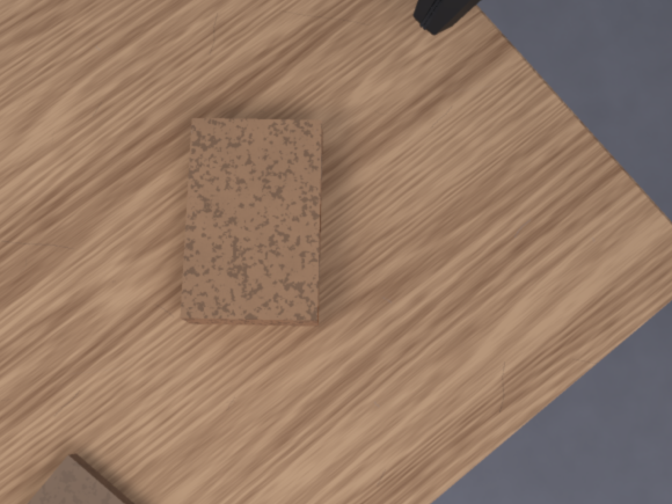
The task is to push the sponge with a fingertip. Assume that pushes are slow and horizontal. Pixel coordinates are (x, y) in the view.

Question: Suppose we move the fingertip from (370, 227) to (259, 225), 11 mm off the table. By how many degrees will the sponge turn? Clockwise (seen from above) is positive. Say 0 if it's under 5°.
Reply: 0
